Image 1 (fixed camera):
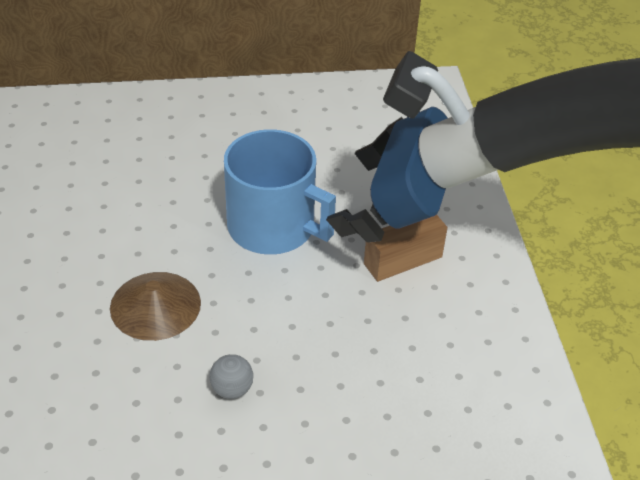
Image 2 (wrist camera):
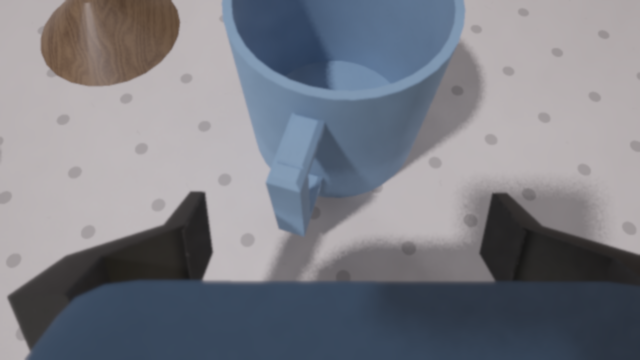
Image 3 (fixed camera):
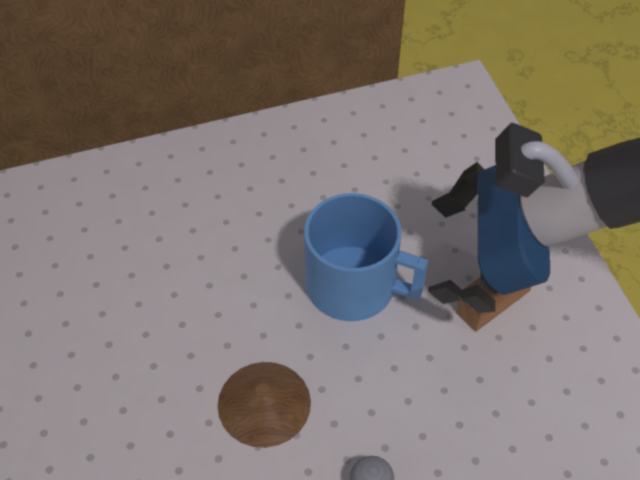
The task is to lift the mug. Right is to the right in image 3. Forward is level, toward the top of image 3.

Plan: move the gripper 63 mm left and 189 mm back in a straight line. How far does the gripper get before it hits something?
About 61 mm
